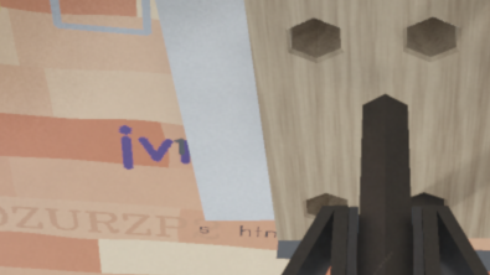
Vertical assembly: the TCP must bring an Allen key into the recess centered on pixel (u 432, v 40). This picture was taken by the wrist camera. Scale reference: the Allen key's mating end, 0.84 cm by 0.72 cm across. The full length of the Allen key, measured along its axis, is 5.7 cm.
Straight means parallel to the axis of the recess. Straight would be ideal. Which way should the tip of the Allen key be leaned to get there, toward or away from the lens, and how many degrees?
Toward the lens, 19°

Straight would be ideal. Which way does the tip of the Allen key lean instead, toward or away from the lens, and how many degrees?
Away from the lens, 19°

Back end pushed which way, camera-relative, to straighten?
Away from the camera.

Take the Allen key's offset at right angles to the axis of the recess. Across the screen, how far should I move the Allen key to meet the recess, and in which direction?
7.8 mm to the right

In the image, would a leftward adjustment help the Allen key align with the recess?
No

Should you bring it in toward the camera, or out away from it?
In toward the camera
